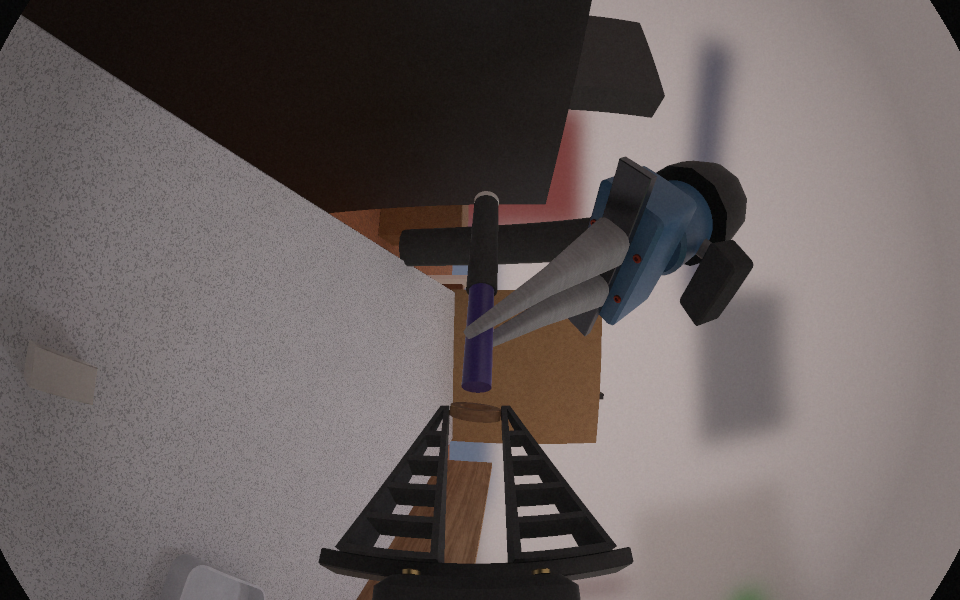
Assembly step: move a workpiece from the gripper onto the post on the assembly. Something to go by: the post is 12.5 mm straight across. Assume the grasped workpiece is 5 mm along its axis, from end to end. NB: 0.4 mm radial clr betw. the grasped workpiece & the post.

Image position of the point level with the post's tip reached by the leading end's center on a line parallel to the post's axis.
(476, 391)
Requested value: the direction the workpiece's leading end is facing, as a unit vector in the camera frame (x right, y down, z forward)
[0.12, -0.98, 0.16]
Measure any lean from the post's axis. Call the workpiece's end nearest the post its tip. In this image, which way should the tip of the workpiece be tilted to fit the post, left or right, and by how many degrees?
Left, 4 degrees
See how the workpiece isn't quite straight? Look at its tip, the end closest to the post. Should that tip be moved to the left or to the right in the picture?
Left
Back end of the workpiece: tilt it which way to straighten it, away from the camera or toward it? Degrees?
Toward the camera, 28°
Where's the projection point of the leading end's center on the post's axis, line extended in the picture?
(475, 403)
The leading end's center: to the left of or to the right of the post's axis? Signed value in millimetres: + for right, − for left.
+0.2
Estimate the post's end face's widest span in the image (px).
30
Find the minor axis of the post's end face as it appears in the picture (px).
11
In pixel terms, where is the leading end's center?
(476, 406)
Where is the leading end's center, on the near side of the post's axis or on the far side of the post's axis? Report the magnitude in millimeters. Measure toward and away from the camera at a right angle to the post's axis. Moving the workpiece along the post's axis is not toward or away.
4.2 mm to the far side
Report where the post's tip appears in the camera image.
(476, 387)
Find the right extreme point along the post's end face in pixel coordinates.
(491, 388)
